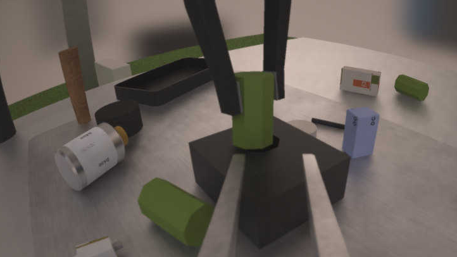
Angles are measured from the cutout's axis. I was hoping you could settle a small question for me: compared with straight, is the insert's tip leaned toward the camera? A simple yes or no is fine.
Yes
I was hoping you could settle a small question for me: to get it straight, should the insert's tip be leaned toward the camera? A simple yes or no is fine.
No
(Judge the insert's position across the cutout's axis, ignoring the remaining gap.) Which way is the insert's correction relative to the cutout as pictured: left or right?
Right
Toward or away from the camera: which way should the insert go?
Away from the camera
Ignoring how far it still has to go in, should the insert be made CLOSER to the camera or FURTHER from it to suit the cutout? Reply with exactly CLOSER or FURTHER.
FURTHER
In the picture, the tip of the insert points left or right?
left
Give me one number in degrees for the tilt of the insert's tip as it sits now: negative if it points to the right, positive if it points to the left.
+2°
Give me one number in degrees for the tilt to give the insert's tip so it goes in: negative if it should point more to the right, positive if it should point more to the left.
-2°
